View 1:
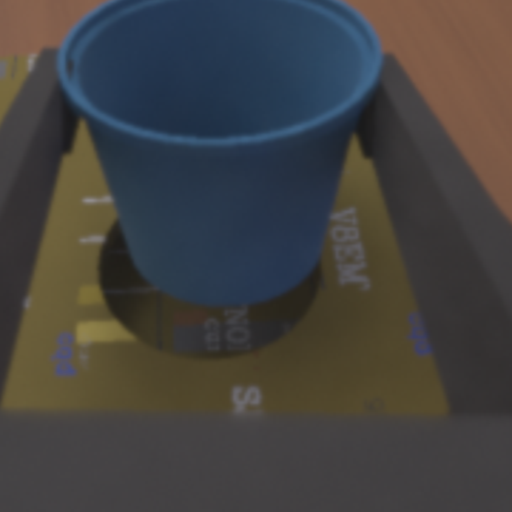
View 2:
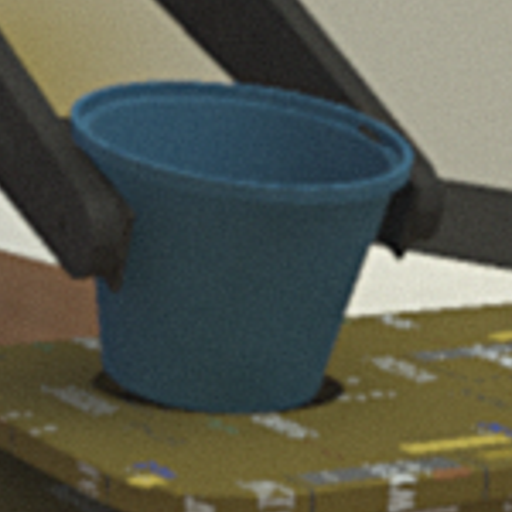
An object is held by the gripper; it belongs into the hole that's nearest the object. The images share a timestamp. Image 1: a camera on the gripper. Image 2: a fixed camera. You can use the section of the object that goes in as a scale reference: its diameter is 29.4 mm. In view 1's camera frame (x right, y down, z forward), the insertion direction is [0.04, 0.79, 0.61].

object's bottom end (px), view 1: (225, 236)
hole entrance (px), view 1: (209, 260)
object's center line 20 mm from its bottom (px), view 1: (221, 128)
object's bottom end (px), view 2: (210, 369)
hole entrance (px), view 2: (218, 384)
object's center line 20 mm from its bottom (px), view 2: (229, 229)
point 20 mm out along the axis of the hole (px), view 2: (224, 238)
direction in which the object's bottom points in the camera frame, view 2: [-0.15, 0.93, 0.34]
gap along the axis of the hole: 2.7 mm
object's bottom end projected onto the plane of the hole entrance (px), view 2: (209, 389)
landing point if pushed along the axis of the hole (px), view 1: (226, 248)

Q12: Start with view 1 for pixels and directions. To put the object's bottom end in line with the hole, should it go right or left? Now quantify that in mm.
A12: 2.7 mm left

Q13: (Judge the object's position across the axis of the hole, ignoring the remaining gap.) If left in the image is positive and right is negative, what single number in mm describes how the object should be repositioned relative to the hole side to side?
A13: +2.7 mm

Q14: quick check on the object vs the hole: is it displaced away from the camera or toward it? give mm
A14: away from the camera, 2.3 mm

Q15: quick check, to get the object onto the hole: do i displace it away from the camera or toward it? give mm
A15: toward the camera, 2.3 mm

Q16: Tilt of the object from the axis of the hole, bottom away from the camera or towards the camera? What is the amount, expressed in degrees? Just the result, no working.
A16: 10° towards

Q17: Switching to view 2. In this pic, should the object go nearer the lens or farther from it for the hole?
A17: Farther
